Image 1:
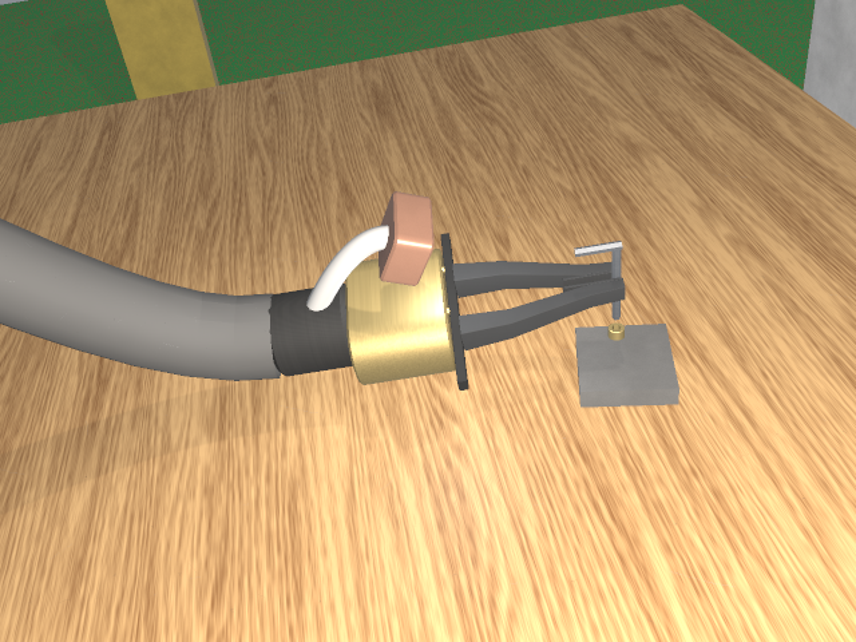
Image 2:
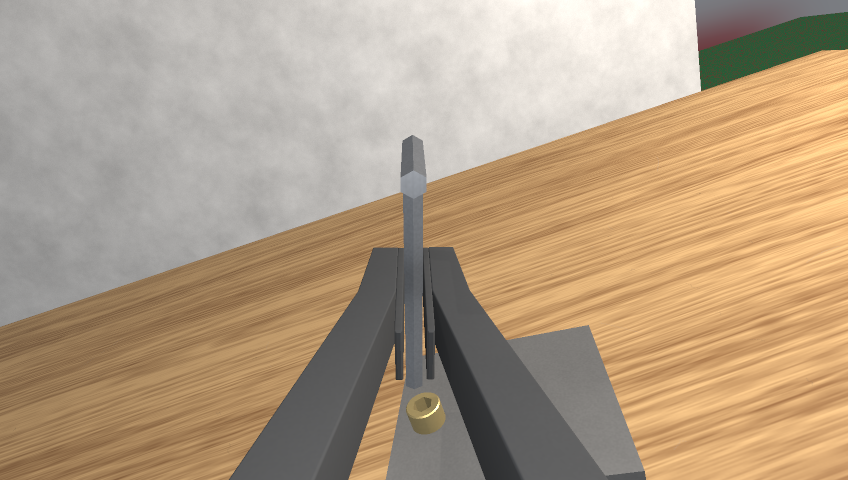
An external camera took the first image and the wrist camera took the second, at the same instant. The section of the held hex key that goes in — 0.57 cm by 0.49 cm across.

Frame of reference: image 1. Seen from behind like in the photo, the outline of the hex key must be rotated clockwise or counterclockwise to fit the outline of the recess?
clockwise
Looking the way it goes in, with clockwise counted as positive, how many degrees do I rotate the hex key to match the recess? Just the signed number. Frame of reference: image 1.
+7
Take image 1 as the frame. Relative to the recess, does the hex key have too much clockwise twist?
No.
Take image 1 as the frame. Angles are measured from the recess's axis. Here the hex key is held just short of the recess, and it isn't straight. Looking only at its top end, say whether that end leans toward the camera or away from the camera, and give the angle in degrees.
Toward the camera, 17°
